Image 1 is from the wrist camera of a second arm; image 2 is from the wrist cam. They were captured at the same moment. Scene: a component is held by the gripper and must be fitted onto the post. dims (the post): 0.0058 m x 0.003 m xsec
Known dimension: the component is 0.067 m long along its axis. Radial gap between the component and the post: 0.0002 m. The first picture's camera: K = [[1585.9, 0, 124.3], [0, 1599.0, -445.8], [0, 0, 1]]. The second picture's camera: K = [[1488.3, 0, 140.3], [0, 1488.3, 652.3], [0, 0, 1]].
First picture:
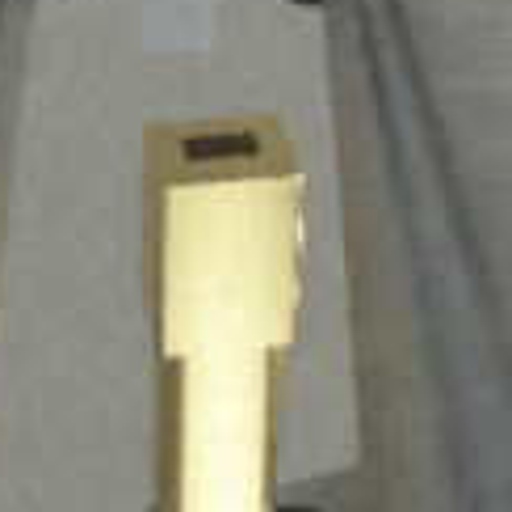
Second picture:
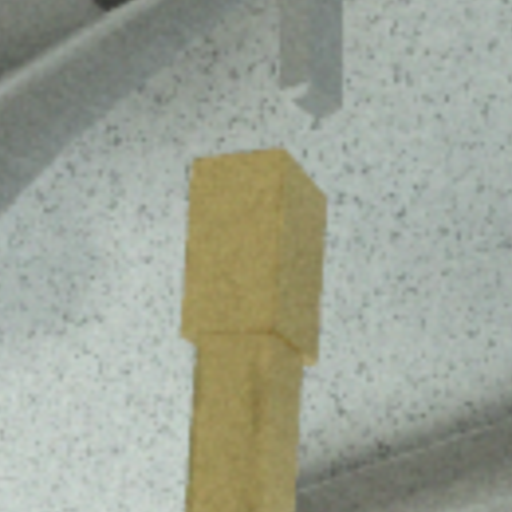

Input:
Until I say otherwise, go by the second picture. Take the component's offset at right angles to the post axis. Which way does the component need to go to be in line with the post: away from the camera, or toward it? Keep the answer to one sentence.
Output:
It needs to go away from the camera.
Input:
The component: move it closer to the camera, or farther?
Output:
Farther
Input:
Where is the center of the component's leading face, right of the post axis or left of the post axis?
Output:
Left
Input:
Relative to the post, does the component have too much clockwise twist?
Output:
Yes.
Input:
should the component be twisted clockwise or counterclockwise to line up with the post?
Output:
counterclockwise
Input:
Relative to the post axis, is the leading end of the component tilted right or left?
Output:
Right
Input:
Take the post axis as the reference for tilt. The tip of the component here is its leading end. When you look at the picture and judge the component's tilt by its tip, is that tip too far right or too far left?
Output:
The tip is too far right.
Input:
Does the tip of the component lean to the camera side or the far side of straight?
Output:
It leans to the camera side, by 2°.
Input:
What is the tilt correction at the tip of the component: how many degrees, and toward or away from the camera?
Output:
2° away from the camera
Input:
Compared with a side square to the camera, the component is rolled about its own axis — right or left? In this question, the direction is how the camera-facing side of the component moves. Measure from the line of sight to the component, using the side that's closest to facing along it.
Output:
Left
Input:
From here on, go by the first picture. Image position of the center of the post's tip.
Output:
(177, 48)
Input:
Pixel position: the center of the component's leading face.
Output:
(220, 146)
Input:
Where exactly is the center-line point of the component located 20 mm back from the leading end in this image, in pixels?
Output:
(215, 368)
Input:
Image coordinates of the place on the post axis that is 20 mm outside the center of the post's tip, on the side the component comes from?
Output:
(173, 260)
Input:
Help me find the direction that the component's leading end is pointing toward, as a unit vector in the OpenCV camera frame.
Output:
[0.01, -0.98, -0.21]
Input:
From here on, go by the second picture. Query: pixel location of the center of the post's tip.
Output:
(311, 107)
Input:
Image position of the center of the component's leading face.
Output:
(261, 177)
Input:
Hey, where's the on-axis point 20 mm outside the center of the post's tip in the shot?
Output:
(311, 332)
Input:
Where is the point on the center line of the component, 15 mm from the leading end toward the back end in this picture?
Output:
(250, 350)
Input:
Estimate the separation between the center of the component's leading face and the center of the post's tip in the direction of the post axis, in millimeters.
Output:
6.8
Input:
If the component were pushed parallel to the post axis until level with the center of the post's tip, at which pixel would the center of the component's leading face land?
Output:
(261, 100)
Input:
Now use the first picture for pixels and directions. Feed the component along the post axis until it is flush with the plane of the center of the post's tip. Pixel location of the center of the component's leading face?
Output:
(222, 70)
